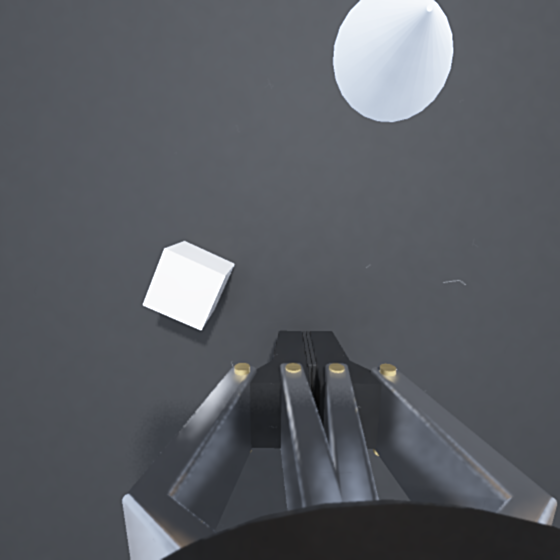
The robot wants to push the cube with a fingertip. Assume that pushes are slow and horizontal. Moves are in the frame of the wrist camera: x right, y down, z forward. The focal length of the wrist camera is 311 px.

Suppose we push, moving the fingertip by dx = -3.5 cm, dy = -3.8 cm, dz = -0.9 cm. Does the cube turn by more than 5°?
Yes.

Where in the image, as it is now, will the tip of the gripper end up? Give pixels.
(215, 263)

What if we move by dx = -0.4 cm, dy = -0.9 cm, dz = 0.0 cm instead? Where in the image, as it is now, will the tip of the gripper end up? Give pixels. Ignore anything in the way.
(295, 334)

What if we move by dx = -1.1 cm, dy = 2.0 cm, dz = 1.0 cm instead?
(279, 395)
